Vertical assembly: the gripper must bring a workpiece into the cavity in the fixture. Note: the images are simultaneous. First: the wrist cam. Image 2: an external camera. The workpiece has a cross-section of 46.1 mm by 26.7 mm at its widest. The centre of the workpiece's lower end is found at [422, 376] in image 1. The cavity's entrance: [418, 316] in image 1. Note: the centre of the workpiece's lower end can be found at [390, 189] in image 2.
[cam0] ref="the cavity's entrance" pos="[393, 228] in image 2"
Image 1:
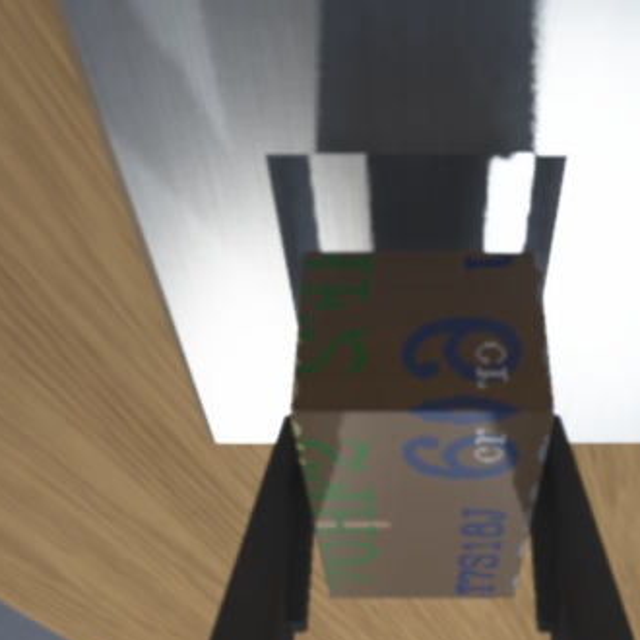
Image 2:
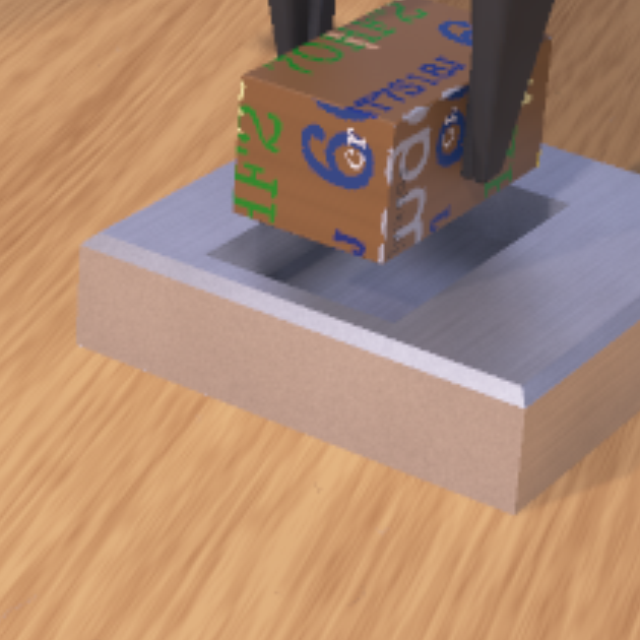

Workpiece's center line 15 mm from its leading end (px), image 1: [422, 470]
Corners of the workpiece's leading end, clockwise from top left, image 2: [232, 213], [396, 121], [538, 167], [382, 266]
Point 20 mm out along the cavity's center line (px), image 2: [403, 110]
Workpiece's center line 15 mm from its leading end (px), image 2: [397, 99]
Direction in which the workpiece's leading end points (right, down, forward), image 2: [-0.08, 0.94, 0.33]
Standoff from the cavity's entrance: 7.9 mm
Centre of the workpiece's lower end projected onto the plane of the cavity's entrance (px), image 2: [386, 236]
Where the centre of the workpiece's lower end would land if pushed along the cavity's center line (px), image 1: [422, 331]
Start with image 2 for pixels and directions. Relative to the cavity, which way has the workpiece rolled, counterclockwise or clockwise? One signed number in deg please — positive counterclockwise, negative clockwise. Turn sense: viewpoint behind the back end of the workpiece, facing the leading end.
0
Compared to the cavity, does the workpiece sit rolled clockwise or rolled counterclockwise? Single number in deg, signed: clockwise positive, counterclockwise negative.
0
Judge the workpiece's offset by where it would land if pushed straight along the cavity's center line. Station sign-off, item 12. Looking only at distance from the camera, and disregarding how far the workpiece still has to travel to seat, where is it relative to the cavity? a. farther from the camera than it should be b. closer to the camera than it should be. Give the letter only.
b
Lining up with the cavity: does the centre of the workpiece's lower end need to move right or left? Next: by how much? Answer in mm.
1.0 mm right
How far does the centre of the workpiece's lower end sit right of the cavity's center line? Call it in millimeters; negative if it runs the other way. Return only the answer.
-1.0
